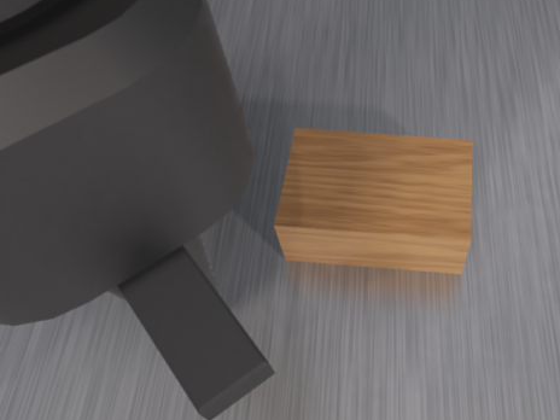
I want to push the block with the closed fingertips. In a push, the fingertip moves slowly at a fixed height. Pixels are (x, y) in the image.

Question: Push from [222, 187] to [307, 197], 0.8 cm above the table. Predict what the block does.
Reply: It slides along with almost no turn.

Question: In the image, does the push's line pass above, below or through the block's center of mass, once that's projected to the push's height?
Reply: Through it

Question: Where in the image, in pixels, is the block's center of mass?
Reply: [378, 200]

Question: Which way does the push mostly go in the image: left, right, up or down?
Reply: right
